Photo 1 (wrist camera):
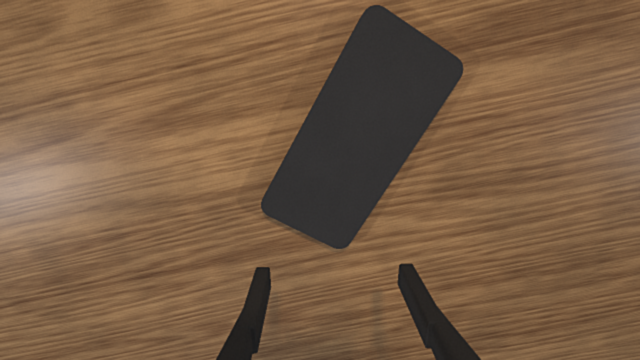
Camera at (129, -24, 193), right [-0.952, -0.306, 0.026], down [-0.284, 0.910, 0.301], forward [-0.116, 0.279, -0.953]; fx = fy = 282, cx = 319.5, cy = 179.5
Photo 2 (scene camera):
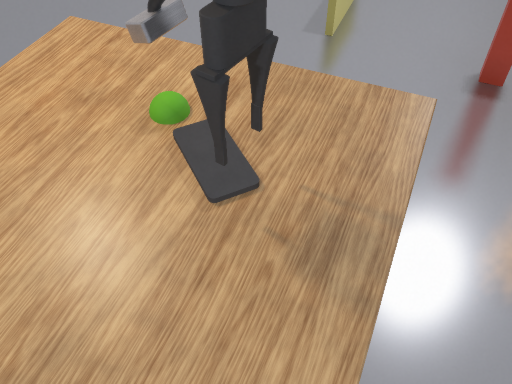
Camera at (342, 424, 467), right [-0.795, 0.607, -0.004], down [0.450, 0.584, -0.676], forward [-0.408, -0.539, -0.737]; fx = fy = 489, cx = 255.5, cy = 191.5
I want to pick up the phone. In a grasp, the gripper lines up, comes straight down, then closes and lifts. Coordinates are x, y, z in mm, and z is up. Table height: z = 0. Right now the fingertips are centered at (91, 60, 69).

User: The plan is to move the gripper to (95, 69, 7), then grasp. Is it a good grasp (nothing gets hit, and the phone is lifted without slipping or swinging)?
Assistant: No.

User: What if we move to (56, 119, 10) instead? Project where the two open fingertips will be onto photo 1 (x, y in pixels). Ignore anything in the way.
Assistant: (305, 302) and (388, 300)

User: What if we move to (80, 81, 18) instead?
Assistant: (288, 260) and (380, 258)

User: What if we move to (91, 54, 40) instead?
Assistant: (279, 240) and (387, 237)

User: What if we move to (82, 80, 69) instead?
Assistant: (276, 312) and (398, 308)
